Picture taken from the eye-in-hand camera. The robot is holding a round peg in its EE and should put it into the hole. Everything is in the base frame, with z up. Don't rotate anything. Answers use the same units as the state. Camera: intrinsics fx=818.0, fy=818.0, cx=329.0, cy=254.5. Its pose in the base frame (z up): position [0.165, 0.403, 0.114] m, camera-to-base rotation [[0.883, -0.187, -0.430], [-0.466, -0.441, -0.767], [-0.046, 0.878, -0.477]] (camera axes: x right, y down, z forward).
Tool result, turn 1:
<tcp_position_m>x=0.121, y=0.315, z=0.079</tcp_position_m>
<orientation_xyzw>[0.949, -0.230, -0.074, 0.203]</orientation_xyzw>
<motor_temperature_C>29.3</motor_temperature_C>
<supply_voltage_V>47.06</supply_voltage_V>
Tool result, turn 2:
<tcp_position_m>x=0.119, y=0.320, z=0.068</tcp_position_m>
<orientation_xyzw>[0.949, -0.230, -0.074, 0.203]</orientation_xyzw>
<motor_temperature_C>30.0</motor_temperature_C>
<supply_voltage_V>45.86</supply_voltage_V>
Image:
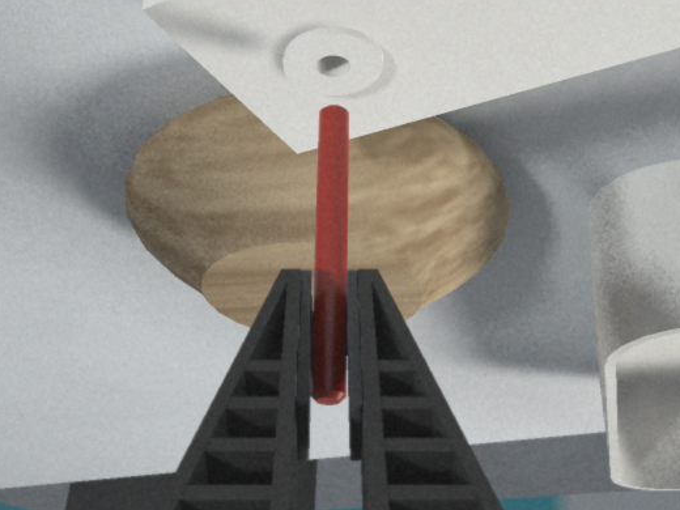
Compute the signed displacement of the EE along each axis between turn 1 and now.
x=-0.002, y=0.005, z=-0.011
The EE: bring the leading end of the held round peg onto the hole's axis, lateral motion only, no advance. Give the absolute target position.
x=0.119, y=0.320, z=0.068
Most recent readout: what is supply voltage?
45.86 V
